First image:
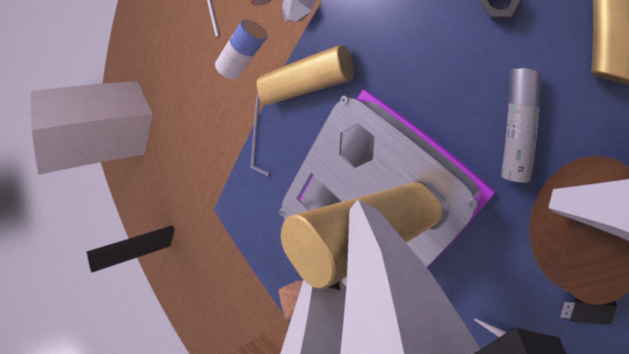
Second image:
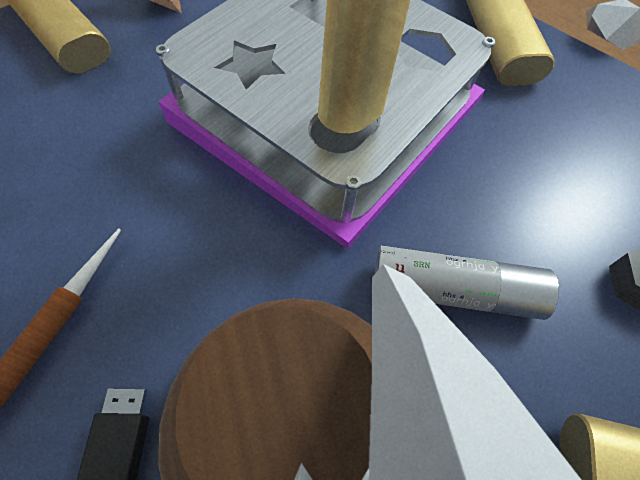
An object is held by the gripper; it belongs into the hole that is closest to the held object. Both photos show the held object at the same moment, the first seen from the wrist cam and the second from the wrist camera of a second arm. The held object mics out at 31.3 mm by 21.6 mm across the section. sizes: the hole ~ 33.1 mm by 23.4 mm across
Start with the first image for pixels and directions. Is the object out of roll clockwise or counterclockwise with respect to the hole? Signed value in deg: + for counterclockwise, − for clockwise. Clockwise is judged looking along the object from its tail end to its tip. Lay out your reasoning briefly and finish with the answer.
Across its tip, its midline runs from (406, 187) to (436, 221)
Matched to the hole, that would run from (405, 189) to (437, 220)
So it's rolled about 4° clockwise
Answer: -4

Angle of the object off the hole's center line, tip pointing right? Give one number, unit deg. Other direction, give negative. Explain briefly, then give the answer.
Tip at (421, 204)
50 mm back along its center line: (379, 222)
If it were straight, that would be at (389, 226)
The difference has a component of 11.4 px left
At about 1.86 px/mm, that's 11.4 / 1.86 = 6.1 mm
Its tail end leans asin(6.1 / 50) = 7° that way, so its tip points right
Answer: 7

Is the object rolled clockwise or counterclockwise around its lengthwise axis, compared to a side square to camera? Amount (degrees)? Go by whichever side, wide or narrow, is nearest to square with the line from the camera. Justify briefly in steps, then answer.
Across its tip, its midline runs from (406, 187) to (436, 221)
Square to the camera, that would run from (412, 183) to (430, 225)
So it's rolled about 21° counterclockwise
Answer: Counterclockwise, 21°

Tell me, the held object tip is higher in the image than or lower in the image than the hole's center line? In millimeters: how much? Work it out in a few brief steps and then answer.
Tip at (421, 204), hole at (425, 205)
Gap along the axis ≈ 6.2 mm
Pushed straight in, it lands at (424, 202)
Its miss has a component of 3.0 px up in the image
Scale that way ≈ 1.51 px/mm
Offset = 3.0 / 1.51 = 2.0 mm
Answer: Higher, 2.0 mm

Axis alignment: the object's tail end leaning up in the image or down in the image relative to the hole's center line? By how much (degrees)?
0°
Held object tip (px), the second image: (351, 111)
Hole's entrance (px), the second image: (344, 123)
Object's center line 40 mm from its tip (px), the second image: (366, 16)
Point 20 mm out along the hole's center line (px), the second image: (350, 87)
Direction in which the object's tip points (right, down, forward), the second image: [-0.07, 0.55, 0.83]
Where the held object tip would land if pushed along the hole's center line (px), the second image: (349, 122)
